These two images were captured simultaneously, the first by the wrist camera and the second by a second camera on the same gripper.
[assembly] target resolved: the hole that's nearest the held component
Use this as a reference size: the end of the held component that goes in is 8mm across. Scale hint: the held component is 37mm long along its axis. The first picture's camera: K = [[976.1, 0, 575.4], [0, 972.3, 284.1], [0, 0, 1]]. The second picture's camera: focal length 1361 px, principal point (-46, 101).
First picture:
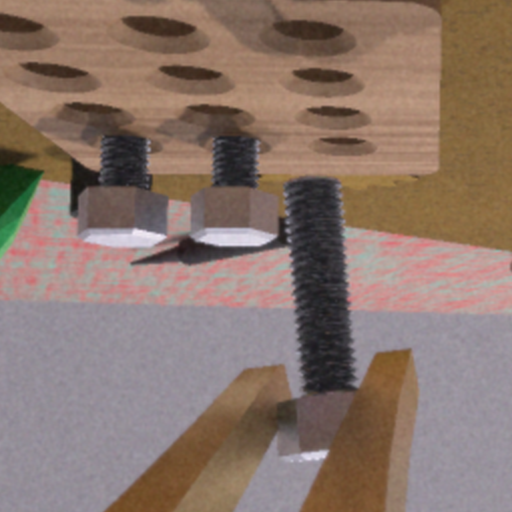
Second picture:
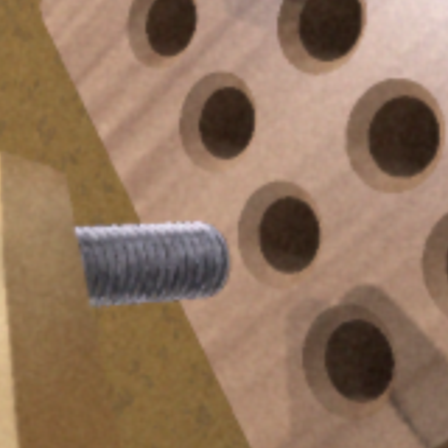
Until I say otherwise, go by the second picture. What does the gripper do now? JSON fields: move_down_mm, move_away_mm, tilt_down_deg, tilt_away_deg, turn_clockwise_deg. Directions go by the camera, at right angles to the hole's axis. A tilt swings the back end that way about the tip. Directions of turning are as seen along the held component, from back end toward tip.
{"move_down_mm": -3.1, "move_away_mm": 3.2, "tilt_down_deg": -4, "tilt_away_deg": -3, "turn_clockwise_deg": 0}
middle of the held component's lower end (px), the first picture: (312, 182)
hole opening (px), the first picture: (322, 83)
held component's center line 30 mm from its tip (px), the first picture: (330, 400)
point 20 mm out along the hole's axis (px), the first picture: (321, 219)
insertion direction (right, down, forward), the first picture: [-0.03, -0.99, 0.14]
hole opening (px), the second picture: (279, 234)
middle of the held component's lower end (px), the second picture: (205, 260)
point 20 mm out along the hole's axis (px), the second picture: (154, 227)
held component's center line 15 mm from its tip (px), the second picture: (93, 266)
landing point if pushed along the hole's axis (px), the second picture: (302, 263)
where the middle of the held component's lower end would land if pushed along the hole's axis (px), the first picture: (313, 72)
